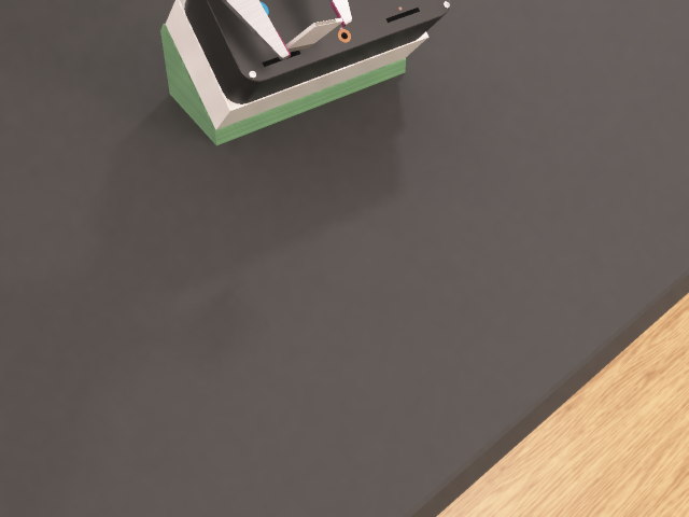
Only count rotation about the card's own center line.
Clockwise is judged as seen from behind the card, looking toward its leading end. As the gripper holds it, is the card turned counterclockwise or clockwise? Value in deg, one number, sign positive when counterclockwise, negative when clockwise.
-5

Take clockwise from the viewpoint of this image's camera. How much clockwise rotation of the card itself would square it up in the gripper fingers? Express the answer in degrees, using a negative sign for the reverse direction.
-5

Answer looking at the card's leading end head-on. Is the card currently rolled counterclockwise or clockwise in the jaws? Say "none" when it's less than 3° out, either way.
counterclockwise

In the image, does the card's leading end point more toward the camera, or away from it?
away
